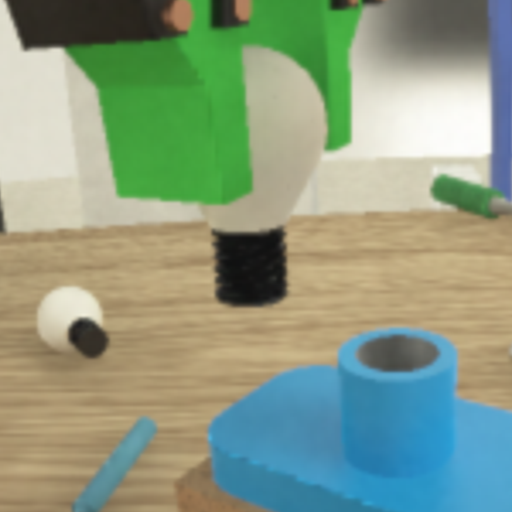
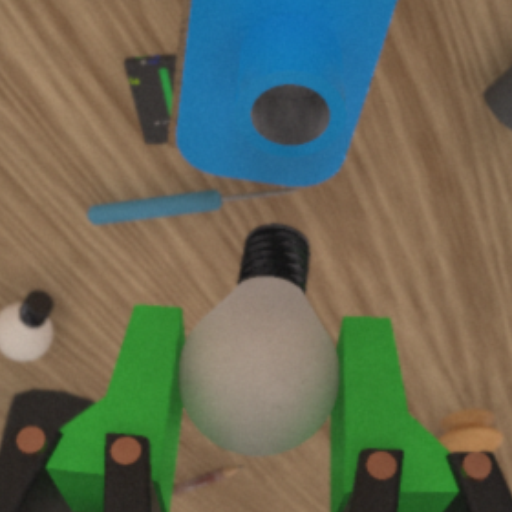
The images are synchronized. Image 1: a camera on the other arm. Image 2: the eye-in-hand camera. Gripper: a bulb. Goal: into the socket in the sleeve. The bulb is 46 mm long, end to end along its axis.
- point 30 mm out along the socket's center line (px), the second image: (288, 240)
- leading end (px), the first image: (252, 296)
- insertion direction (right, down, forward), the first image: [0.05, 0.92, 0.39]
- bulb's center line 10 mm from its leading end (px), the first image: (249, 244)
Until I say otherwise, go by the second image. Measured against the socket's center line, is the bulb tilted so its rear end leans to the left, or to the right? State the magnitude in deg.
4° left
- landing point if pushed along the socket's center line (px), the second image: (278, 221)
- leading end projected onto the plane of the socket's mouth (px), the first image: (254, 327)
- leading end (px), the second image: (277, 243)
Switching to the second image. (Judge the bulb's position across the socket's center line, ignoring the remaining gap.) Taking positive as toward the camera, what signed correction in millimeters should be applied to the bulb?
+29.1 mm
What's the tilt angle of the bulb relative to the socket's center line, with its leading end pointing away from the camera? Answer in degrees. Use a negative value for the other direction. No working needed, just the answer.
0
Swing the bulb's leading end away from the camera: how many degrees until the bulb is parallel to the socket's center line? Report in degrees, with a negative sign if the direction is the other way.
0
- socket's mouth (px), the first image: (397, 352)
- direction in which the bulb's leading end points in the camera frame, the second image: [0.16, -0.72, 0.67]
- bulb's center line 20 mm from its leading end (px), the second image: (266, 324)
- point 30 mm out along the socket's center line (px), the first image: (393, 183)
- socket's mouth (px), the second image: (290, 115)
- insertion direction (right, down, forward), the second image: [0.08, -0.72, 0.68]
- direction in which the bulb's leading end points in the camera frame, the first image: [0.02, 0.95, 0.32]
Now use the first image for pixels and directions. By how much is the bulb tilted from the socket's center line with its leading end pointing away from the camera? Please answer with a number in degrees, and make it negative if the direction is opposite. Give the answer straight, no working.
-4
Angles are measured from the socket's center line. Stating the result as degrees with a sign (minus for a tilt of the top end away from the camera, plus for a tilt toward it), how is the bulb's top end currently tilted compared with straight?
-4°
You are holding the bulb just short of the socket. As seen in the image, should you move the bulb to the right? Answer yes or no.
Yes
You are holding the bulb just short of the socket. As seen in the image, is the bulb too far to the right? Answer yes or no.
No
